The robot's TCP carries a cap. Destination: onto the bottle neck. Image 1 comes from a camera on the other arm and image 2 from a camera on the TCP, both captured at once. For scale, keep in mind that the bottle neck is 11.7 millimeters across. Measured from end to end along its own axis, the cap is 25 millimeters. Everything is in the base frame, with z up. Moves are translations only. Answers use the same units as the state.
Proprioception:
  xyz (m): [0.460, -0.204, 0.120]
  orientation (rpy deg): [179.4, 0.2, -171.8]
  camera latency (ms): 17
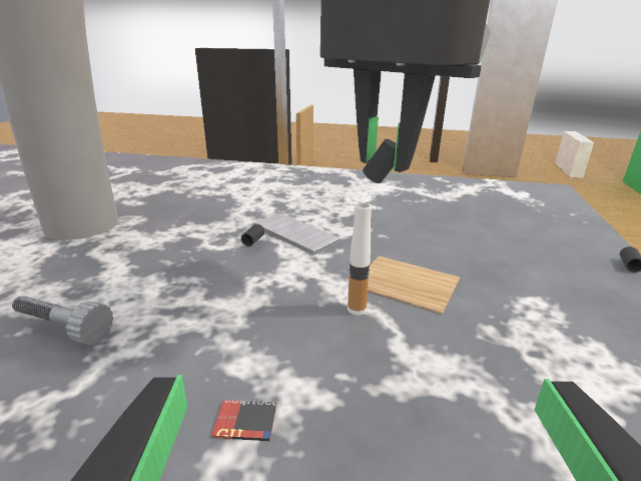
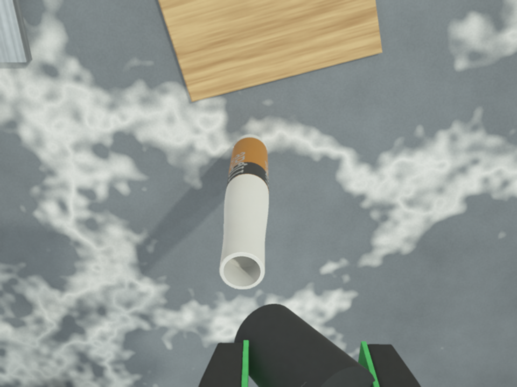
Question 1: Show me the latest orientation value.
[179.4, 0.2, -171.8]
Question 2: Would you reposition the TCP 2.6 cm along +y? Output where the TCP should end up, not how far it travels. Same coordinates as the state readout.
[0.460, -0.178, 0.120]
